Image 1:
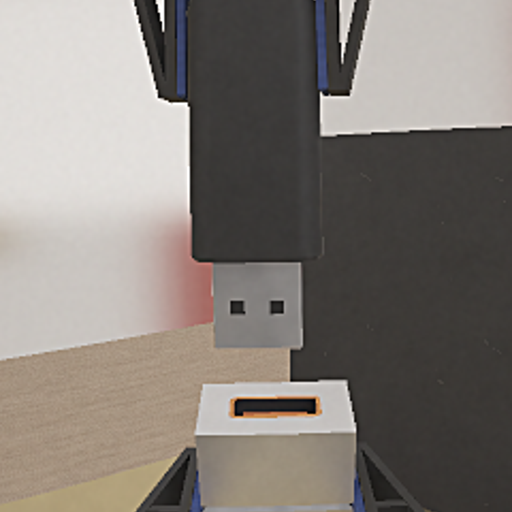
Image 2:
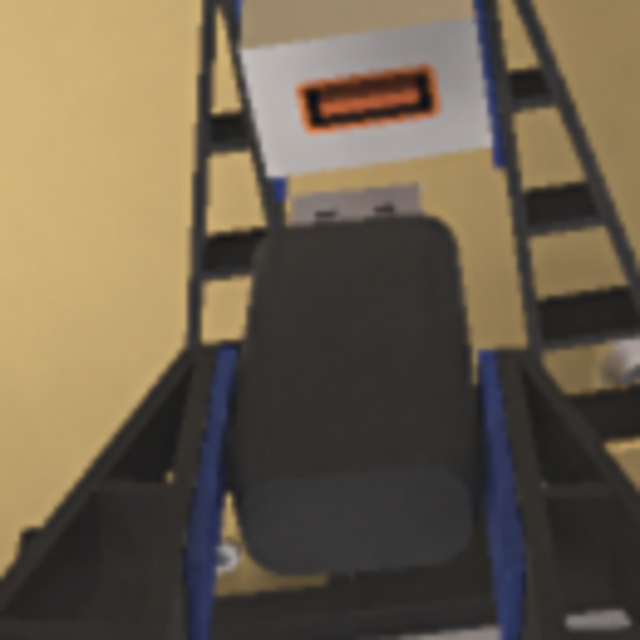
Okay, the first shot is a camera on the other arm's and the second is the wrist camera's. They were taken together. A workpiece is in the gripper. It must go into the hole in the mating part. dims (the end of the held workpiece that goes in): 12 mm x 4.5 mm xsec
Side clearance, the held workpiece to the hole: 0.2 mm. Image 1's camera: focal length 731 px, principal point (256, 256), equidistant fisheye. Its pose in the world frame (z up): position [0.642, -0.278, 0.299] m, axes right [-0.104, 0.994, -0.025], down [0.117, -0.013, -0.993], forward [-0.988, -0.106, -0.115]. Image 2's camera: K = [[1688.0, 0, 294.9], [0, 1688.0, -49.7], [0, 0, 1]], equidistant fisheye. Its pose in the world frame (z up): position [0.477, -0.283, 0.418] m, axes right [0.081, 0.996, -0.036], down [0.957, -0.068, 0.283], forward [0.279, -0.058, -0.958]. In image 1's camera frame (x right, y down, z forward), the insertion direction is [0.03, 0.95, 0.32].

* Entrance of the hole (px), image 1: (275, 406)
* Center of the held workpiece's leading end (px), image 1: (259, 345)
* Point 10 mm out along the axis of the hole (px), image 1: (273, 347)
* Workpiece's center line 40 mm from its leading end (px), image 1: (253, 55)
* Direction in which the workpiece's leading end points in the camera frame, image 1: [0.02, 1.00, 0.08]
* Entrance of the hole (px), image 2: (368, 99)
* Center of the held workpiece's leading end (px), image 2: (357, 210)
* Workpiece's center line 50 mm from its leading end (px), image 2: (355, 505)
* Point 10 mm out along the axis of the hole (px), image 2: (372, 158)
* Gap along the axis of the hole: 12.2 mm
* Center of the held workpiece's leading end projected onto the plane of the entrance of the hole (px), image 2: (354, 136)
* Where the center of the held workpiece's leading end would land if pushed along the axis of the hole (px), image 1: (261, 421)
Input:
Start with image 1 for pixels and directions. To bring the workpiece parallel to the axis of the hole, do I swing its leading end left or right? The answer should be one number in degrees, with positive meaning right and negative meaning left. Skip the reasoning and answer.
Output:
1
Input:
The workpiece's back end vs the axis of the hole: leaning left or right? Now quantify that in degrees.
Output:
Right, 1°
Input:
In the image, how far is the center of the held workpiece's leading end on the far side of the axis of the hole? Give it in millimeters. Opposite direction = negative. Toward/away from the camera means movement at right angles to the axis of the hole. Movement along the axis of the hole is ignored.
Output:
-4.0
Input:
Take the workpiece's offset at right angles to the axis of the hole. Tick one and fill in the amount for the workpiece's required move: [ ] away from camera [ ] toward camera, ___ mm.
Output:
Away from camera, 4.0 mm
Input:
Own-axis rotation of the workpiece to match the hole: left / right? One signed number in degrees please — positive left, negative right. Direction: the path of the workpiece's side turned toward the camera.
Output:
-3
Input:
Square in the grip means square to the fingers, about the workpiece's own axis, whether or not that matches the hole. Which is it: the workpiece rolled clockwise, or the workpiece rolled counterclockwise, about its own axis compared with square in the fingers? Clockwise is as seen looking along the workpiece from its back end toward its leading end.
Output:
Counterclockwise
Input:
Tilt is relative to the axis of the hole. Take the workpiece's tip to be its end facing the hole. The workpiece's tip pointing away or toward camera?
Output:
toward
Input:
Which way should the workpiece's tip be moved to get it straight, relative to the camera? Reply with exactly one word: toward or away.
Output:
away
